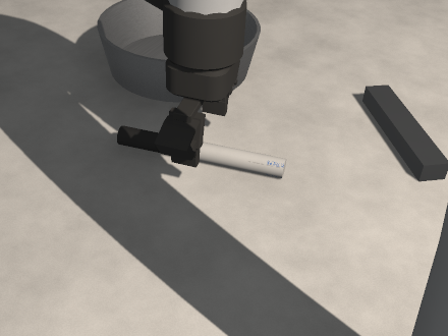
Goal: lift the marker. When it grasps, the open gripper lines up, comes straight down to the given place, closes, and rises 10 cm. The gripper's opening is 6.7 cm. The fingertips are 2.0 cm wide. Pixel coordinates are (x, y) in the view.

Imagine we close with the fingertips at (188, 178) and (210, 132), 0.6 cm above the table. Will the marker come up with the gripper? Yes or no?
Yes
